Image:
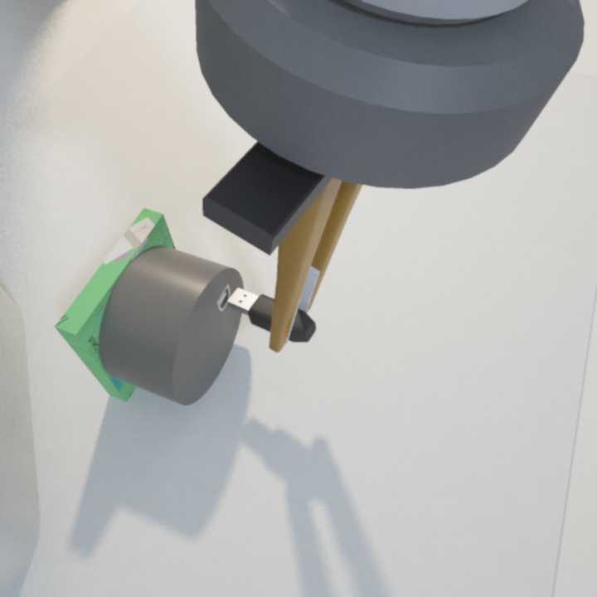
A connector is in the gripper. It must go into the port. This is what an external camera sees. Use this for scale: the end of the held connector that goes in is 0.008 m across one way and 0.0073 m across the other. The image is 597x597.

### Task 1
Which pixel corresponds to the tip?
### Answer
(234, 299)
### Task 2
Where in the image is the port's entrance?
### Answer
(224, 299)
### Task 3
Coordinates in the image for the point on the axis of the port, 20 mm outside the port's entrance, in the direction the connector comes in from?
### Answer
(265, 313)
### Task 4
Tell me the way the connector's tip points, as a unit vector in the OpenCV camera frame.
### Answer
[-0.85, -0.34, 0.41]
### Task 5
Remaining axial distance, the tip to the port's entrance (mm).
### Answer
5.4 mm
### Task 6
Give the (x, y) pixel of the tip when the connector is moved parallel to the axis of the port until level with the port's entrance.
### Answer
(223, 295)
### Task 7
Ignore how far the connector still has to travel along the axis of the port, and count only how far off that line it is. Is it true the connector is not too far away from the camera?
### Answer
Yes
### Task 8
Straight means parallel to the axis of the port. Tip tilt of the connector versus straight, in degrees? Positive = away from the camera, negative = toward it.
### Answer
+10°
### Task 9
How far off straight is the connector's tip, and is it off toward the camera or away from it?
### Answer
10°, away from the camera
